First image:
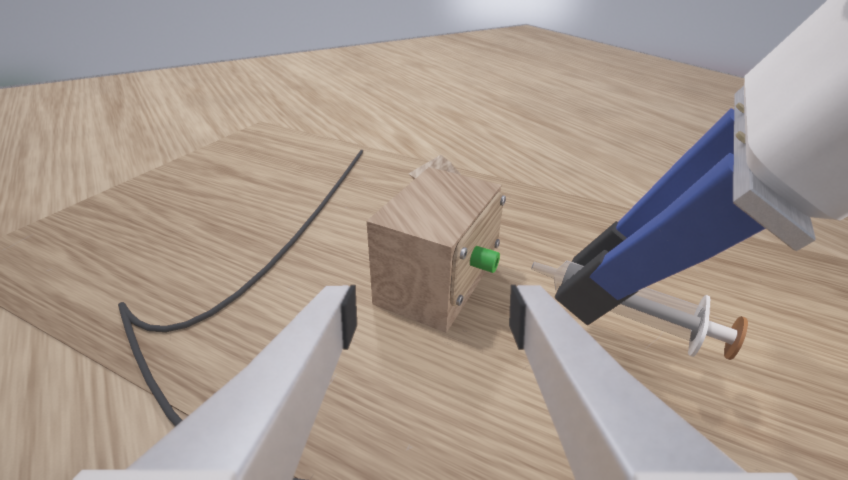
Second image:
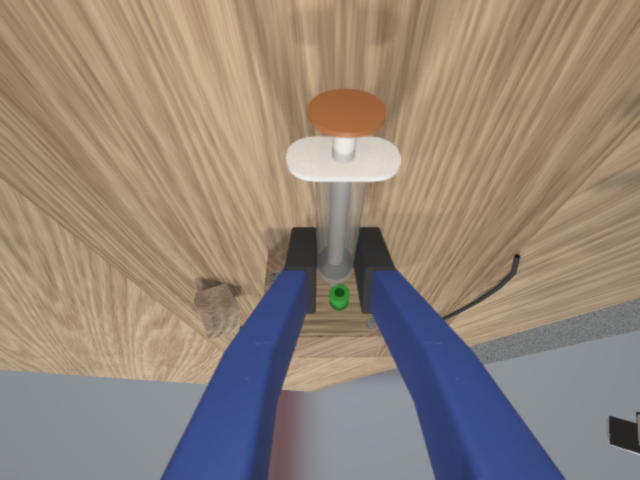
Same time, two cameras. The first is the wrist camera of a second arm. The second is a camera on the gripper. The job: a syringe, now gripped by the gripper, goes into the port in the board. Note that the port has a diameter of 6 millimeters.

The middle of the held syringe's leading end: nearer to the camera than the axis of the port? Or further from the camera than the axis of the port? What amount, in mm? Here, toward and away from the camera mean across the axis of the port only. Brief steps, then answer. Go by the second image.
The second image: tip at x=333, y=282, port at x=339, y=292
The first image: tip at x=532, y=265, port at x=496, y=262
Let g be the gap along the axis, d the offset away from the second image's camera, and s the offset to the right in the second image
s ≈ -3.3 mm
In the second image it looks 4.9 mm out along the axis: 0.41 g + 0.91 d + 0.02 s = 4.9
In the first image it looks 18.5 mm out along the axis: 0.98 g + 0.12 d - 0.17 s = 18.5
Solving: g = 18.7 mm, d = -3.0 mm
=> 3.0 mm nearer
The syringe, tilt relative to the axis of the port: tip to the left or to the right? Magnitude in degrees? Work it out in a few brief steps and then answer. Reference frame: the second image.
Tip at x=333, y=282
50 mm back along its center line: x=338, y=222
If it were straight, that would be at x=333, y=225
The difference has a component of 5.0 px to the right
At about 2.6 px/mm, that's 5.0 / 2.6 = 1.9 mm
Its back end leans asin(1.9 / 50) = 2° that way, so its tip points to the left
=> 2 deg left
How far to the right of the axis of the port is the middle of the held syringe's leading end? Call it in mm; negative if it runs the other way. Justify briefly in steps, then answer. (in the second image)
Tip at x=333, y=282, port at x=339, y=292
Gap along the axis ≈ 18.7 mm
Pushed straight in, it lands at x=333, y=297
Its miss has a component of 5.8 px to the left
Scale that way ≈ 1.74 px/mm
Offset = 5.8 / 1.74 = 3.3 mm
=> -3.3
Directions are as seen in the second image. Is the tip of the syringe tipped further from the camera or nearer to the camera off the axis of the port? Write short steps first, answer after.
If it were straight, the syringe would be seen about 26° from end-on
It's seen about 28° from end-on
Its back end leans 28 - 26 = 2° further from the camera, so its tip points nearer to the camera
=> Nearer
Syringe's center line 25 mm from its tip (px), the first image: x=579, y=282
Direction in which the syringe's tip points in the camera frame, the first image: [-0.87, -0.32, 0.37]
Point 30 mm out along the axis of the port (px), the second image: x=340, y=267
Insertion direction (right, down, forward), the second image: [0.04, 0.56, 0.83]
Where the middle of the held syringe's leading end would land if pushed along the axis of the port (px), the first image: x=499, y=255
